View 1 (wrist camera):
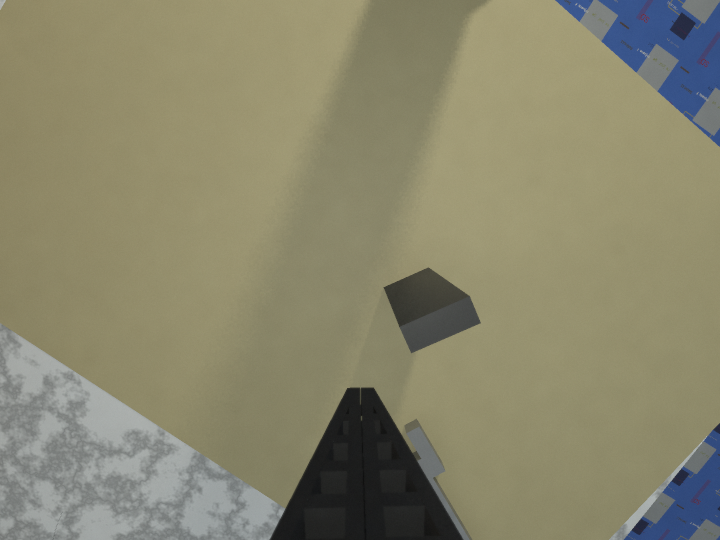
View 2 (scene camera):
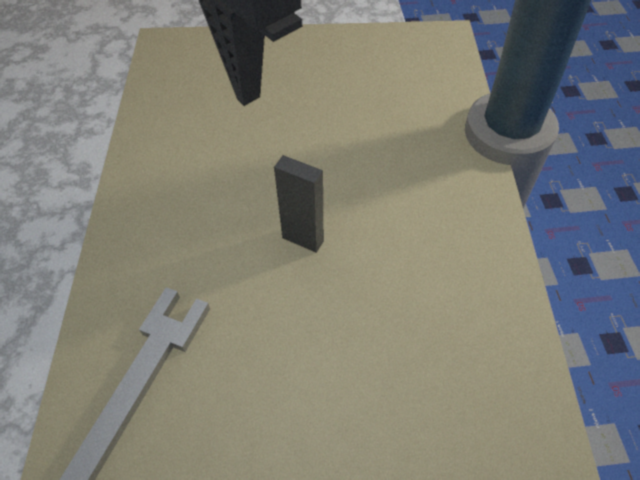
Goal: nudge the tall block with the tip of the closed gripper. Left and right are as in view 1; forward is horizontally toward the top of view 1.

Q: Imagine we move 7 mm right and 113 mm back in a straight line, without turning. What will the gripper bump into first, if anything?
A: Nothing
